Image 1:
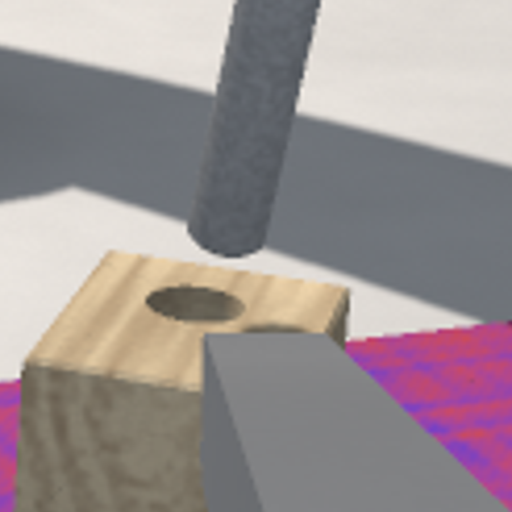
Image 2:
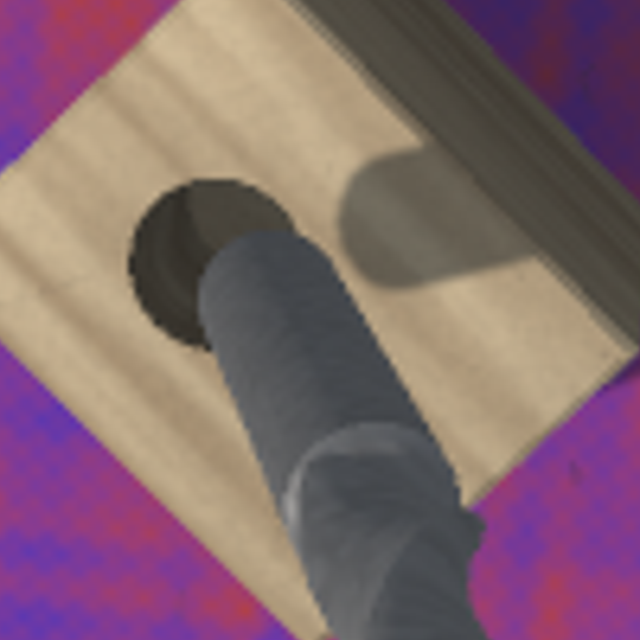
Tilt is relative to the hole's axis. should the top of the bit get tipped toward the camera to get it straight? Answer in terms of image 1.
no
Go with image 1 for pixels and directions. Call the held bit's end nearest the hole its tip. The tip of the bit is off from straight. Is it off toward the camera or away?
away
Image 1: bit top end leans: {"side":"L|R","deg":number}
{"side":"R","deg":7}
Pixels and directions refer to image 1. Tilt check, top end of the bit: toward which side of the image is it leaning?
Right
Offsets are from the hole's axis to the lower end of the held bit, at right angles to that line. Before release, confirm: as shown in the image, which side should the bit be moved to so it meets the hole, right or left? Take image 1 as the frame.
Left
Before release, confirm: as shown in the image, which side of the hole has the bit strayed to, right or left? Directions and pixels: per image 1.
Right
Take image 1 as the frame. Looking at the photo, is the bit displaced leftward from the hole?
No
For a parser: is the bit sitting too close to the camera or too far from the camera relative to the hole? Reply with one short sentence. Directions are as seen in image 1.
It is too close to the camera.
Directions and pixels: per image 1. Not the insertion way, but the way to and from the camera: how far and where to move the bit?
3 mm farther from the camera
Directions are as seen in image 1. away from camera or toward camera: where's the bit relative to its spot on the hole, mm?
toward camera, 3 mm
